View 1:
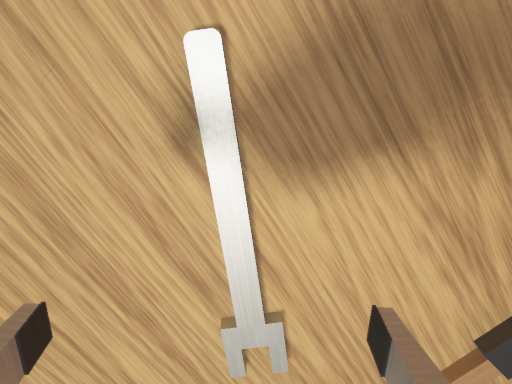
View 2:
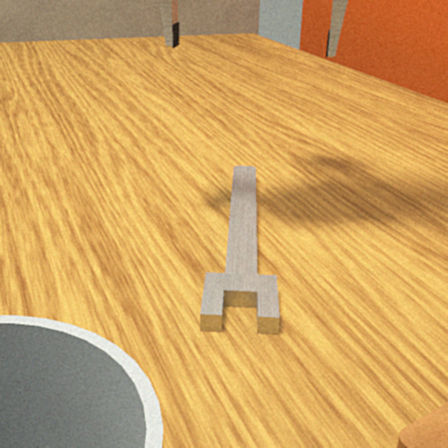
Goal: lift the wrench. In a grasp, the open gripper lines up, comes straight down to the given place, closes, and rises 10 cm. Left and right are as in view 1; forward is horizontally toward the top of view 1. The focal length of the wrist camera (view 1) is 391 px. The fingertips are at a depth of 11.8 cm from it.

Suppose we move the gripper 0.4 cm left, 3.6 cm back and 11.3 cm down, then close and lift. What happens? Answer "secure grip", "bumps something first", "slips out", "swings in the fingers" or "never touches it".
secure grip

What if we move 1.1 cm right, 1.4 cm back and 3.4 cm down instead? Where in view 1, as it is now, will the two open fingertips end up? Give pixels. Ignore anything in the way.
[127, 288] and [369, 291]
